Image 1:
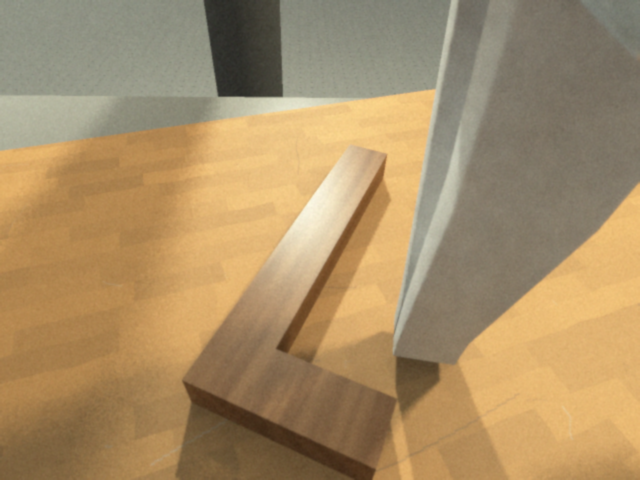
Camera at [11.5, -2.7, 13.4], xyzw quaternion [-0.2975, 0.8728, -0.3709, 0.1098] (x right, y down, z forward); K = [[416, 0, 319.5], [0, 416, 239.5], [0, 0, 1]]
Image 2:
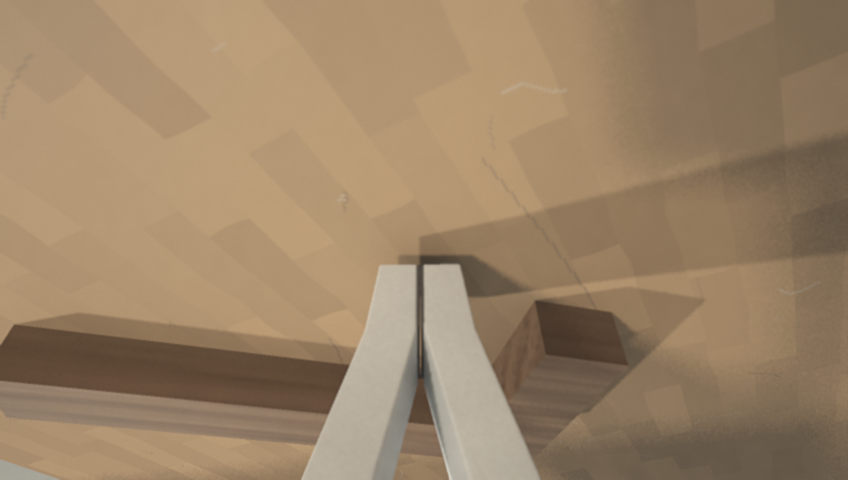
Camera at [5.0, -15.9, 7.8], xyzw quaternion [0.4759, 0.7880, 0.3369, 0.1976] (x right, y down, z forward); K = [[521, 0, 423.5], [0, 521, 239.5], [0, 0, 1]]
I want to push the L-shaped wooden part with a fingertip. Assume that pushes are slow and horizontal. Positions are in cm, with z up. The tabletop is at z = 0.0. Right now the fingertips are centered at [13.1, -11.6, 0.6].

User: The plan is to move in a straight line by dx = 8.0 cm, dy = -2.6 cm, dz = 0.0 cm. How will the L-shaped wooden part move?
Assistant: It slides, and turns counterclockwise by about 25° (seen from above).

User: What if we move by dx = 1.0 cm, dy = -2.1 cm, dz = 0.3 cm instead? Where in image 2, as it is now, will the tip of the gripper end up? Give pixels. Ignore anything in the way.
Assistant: [312, 305]

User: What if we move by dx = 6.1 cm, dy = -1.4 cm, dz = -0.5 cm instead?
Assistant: [282, 384]

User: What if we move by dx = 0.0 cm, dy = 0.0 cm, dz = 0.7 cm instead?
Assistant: [420, 322]

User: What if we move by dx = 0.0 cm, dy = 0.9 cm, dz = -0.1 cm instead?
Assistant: [453, 303]

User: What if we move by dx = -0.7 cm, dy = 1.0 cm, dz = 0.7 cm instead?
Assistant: [478, 317]
